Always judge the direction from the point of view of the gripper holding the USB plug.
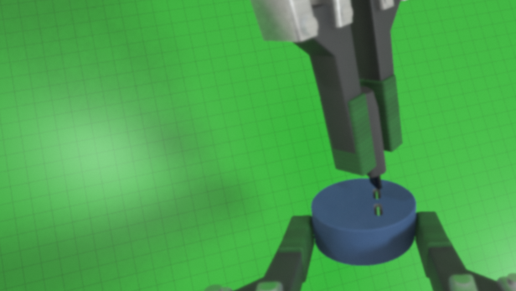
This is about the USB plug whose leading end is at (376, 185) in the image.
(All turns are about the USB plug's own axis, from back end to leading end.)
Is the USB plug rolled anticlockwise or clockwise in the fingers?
Clockwise
